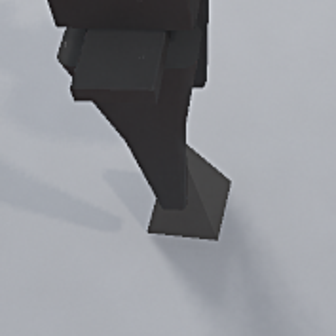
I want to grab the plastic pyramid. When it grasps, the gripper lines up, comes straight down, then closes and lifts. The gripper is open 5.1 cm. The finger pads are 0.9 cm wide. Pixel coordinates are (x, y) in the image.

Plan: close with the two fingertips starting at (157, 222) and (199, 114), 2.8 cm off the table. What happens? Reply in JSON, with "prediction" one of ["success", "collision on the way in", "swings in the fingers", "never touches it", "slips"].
{"prediction": "success"}
